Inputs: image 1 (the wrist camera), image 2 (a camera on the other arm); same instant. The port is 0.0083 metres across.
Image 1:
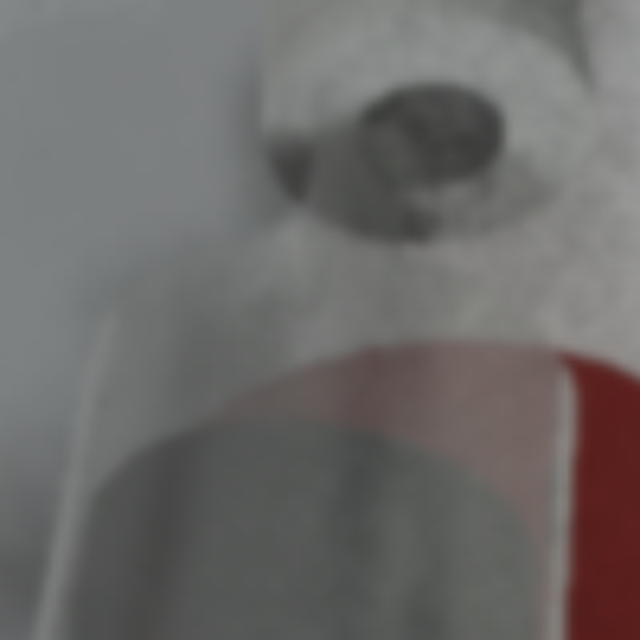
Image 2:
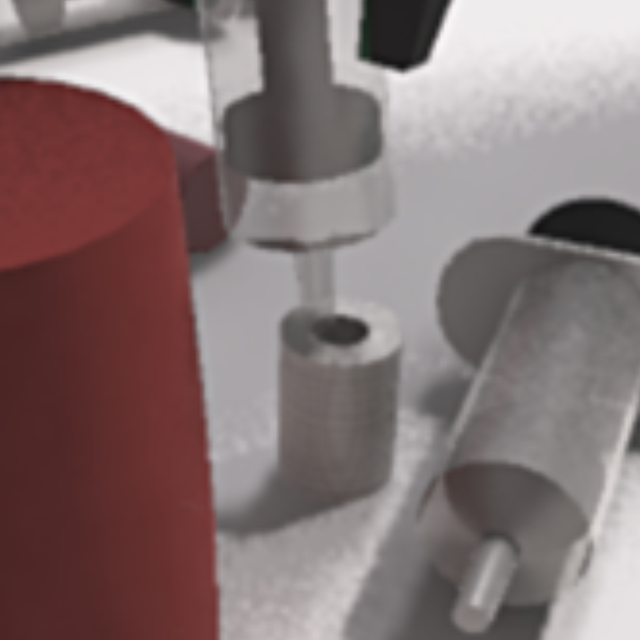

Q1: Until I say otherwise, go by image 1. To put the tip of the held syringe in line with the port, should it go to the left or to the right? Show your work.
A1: Tip at (361, 148), port at (429, 136)
Gap along the axis ≈ 0.4 mm
Pushed straight in, it lands at (361, 142)
Its miss has a component of 68.1 px to the left
Scale that way ≈ 18.75 px/mm
Offset = 68.1 / 18.75 = 3.6 mm
Answer: Right

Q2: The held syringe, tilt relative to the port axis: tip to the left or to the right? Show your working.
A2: Tip at (361, 148)
20 mm back along its center line: (324, 449)
If it were straight, that would be at (373, 451)
The difference has a component of 49.2 px to the left
At about 20.61 px/mm, that's 49.2 / 20.61 = 2.4 mm
Its tail end leans asin(2.4 / 20) = 7° that way, so its tip points to the right
Answer: Right
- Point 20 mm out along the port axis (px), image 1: (448, 438)
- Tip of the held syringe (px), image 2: (319, 320)
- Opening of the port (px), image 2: (341, 330)
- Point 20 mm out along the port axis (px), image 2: (345, 207)
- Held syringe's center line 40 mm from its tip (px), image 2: (295, 56)
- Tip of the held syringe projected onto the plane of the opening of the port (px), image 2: (318, 322)
